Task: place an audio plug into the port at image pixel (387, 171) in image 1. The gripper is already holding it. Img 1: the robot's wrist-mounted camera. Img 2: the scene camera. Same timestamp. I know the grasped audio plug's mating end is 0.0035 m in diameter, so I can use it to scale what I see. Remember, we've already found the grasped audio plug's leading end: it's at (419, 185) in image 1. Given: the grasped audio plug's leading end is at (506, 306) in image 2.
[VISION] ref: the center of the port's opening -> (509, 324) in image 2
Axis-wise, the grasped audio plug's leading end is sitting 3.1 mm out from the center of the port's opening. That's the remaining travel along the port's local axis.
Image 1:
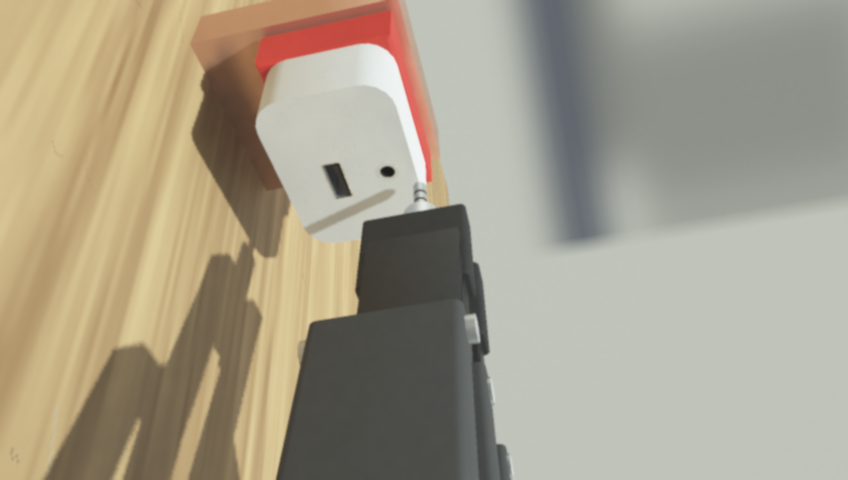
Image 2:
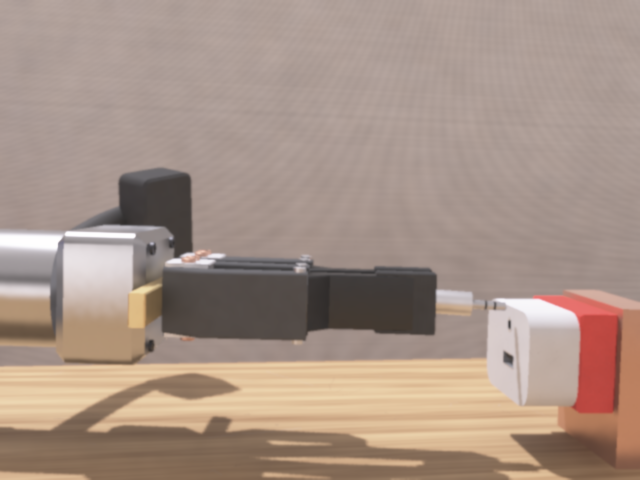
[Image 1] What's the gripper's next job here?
Swing the audio plug's back end 8° further from the camera, pivoting on its leading end. Move the audio plug 9 mm to the left and 2 mm nearer to the camera. Then push it straight in.
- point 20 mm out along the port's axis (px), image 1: (386, 223)
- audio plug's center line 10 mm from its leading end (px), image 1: (420, 207)
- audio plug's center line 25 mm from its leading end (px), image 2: (442, 301)
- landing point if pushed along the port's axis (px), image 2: (513, 306)
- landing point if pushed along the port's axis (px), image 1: (419, 178)
